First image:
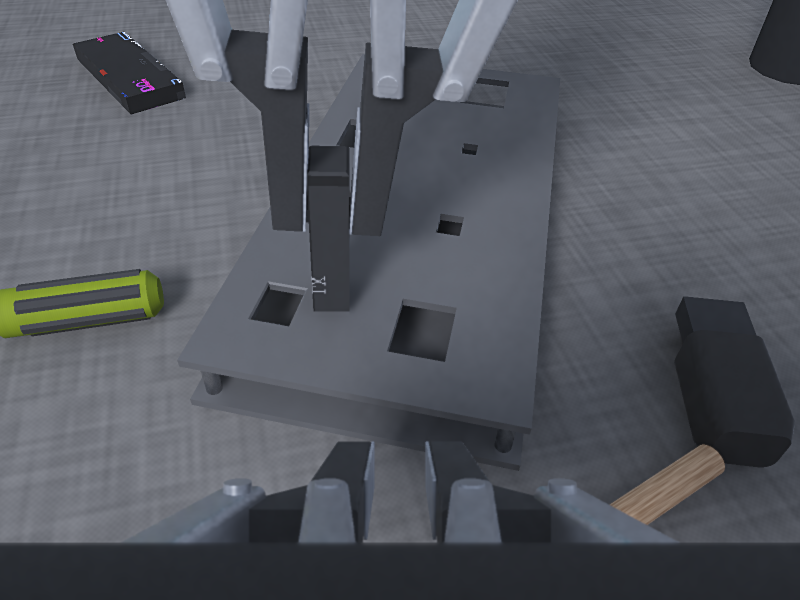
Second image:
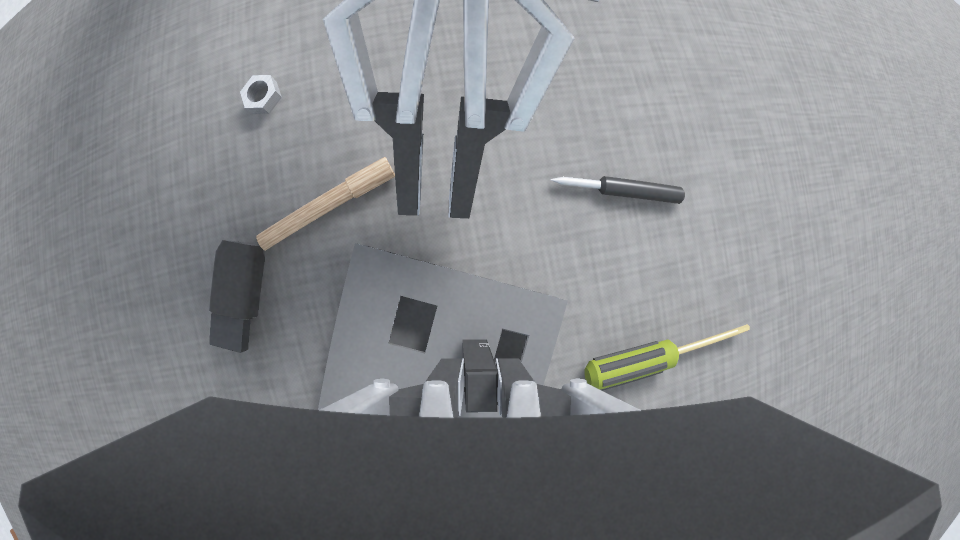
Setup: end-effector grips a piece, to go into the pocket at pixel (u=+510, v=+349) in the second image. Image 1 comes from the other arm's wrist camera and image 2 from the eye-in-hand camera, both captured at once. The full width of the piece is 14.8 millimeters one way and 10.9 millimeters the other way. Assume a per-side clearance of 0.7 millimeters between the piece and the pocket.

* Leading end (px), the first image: x=332, y=296
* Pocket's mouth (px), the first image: x=278, y=303
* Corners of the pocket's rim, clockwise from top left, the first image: x=269, y=282, x=305, y=289, x=288, y=325, x=250, y=318
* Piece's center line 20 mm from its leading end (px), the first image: x=330, y=246
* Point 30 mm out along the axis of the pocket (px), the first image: x=267, y=227
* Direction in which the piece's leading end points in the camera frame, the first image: [-0.05, 0.74, 0.67]
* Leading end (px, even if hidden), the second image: x=474, y=355
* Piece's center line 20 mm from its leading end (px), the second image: x=477, y=368
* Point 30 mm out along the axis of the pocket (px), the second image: x=523, y=366
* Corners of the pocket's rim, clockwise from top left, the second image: x=502, y=329, x=527, y=336, x=518, y=369, x=492, y=363
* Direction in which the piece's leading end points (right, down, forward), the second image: [-0.06, -0.06, 1.00]
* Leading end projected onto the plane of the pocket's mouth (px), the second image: x=474, y=354
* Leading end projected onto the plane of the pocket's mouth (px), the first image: x=332, y=298
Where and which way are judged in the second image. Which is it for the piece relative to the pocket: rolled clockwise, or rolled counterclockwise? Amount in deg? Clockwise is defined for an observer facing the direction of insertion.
15 deg counterclockwise
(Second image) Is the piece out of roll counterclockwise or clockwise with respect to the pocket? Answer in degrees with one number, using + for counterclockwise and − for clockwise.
15
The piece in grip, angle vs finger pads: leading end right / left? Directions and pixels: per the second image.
Left
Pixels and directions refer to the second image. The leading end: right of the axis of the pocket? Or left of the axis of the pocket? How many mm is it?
16.5 mm left
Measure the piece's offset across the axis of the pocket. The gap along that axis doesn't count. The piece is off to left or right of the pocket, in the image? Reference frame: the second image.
Left
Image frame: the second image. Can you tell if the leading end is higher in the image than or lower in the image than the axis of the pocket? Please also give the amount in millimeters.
1.9 mm lower
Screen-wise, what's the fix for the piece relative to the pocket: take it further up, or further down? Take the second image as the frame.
Take it further up on the screen.
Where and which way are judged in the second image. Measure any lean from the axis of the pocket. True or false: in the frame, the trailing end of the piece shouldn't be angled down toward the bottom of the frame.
True
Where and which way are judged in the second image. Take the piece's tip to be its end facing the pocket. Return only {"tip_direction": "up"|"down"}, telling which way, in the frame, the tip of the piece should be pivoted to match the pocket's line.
{"tip_direction": "down"}
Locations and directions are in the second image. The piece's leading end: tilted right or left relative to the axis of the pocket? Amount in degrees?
1 deg right
